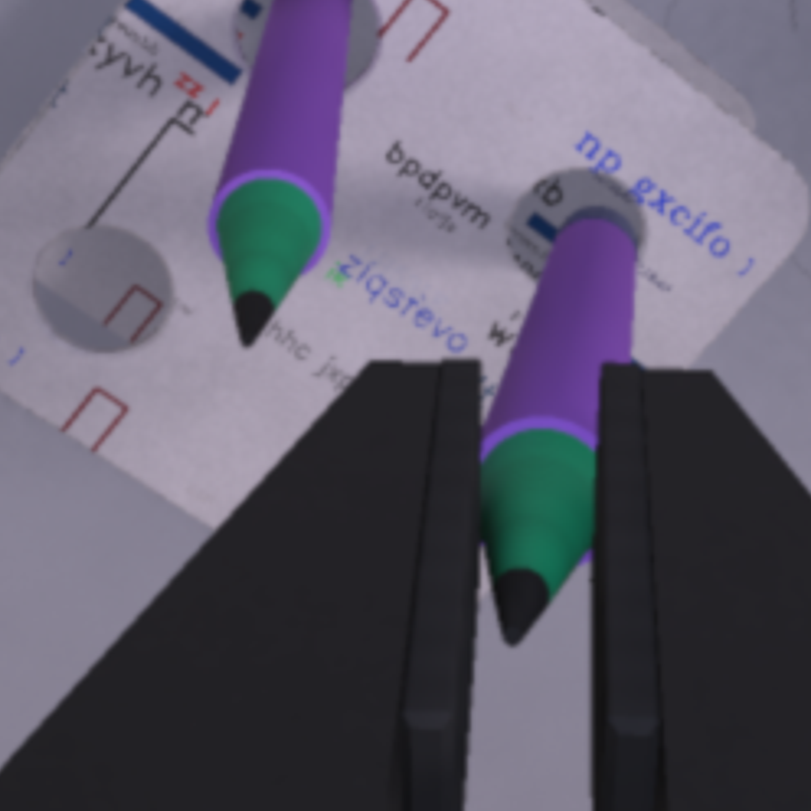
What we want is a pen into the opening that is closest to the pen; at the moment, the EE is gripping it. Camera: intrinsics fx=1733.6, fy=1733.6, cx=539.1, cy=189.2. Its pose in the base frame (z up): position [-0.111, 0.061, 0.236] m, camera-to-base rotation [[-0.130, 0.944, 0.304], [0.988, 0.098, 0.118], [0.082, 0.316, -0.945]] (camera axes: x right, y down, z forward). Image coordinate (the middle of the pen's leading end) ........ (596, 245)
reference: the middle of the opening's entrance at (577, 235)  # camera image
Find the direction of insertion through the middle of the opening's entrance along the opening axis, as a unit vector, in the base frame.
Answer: [0.00, 0.00, -1.00]
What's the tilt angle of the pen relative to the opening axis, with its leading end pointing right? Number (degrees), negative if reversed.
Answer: 5
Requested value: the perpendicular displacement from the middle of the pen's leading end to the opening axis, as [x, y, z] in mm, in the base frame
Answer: [1.7, -1.3, 0.0]
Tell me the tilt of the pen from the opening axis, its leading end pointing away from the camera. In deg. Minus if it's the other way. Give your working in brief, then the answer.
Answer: Leading end at (596, 245)
50 mm back along its center line: (578, 327)
If it were straight, that would be at (658, 435)
The difference has a component of 118.7 px closer to the camera
At about 10.02 px/mm, that's 118.7 / 10.02 = 11.8 mm
Its back end leans asin(11.8 / 50) = 14° that way, so its leading end points farther from the camera
Answer: 14
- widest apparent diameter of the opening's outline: 134 px
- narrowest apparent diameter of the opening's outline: 125 px
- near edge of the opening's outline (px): (557, 174)
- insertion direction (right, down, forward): [-0.08, -0.32, 0.95]
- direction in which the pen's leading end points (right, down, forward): [0.06, -0.12, 0.99]
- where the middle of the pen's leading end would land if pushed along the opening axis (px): (589, 223)
